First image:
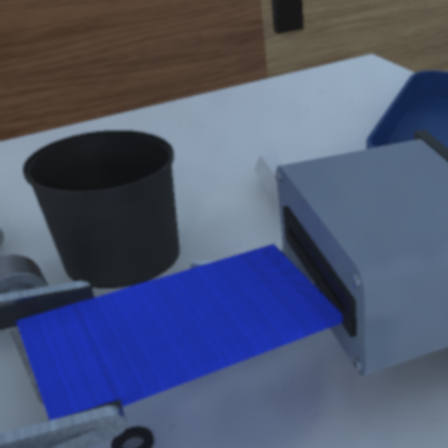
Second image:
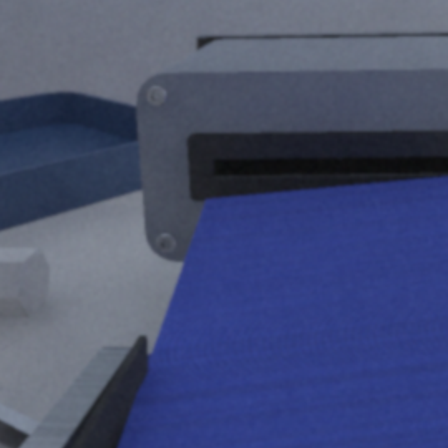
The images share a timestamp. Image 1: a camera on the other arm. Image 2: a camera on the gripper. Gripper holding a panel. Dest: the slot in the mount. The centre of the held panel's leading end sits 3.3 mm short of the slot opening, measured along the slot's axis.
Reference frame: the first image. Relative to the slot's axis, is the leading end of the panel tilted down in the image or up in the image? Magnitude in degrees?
4 degrees up

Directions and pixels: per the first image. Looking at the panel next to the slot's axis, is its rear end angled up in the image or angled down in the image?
Down

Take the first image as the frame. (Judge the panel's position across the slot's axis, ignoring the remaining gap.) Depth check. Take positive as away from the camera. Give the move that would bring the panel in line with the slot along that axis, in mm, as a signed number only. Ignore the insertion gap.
-4.3

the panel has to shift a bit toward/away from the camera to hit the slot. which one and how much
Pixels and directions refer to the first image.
toward, 4.3 mm

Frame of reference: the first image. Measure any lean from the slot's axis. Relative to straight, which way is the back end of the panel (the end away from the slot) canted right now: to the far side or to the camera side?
Camera side

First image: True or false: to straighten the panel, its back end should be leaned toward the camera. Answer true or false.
false

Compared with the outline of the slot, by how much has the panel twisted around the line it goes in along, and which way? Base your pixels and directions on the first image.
Anticlockwise, 3°.

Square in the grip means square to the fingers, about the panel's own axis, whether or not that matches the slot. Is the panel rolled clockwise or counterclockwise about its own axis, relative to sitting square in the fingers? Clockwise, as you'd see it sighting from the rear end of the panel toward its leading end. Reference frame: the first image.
Counterclockwise

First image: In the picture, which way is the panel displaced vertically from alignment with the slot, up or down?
Down

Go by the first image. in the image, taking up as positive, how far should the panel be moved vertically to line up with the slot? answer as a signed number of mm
+4.1 mm
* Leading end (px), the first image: (306, 280)
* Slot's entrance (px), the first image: (314, 267)
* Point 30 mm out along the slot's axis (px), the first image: (236, 287)
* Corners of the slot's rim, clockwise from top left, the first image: (288, 225), (344, 306), (344, 315), (289, 233)
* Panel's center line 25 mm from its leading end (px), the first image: (244, 301)
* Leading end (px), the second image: (332, 194)
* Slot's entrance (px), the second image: (336, 166)
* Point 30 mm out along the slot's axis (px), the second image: (328, 211)
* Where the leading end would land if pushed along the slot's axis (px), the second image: (332, 190)
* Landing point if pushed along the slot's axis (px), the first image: (314, 278)

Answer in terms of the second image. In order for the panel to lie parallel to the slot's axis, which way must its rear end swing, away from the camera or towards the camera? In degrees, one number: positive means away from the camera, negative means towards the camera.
1
